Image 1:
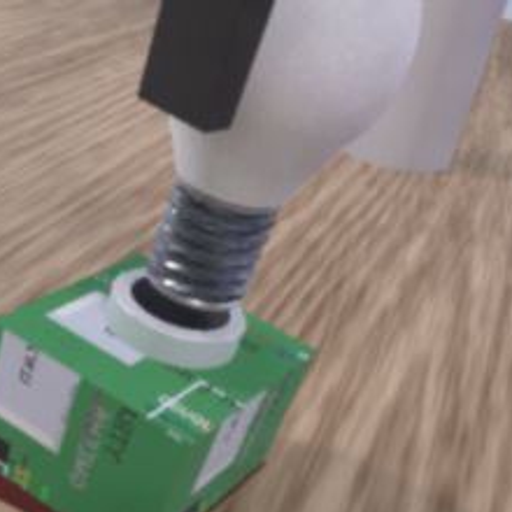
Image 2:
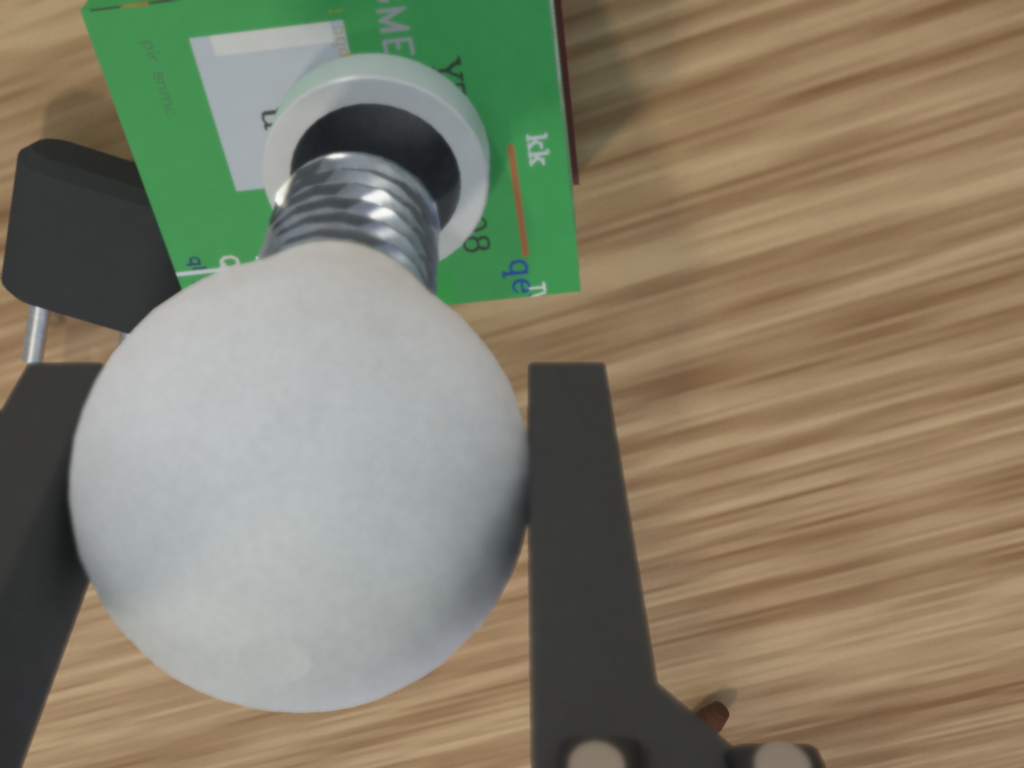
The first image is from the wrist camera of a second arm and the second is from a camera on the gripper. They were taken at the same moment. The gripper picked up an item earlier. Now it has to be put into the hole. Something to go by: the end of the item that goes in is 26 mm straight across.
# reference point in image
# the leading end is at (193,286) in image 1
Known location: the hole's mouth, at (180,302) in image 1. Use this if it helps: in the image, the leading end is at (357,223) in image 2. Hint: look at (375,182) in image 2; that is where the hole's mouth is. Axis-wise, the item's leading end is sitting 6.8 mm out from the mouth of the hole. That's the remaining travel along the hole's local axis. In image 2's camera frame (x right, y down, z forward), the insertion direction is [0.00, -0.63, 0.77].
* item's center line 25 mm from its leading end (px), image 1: (229,186)
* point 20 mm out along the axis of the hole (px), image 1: (207,228)
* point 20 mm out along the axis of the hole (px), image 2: (363,252)
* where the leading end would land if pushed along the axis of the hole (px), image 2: (362,200)
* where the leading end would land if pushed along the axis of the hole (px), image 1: (184,310)

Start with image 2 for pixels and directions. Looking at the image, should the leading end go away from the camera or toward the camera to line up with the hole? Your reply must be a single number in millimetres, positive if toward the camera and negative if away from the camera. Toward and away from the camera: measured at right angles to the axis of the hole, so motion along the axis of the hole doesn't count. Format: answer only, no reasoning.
+3.7

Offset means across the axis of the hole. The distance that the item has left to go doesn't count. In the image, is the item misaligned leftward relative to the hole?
Yes

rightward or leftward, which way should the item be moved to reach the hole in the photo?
rightward

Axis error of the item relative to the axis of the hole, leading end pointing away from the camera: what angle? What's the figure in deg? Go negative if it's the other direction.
+1
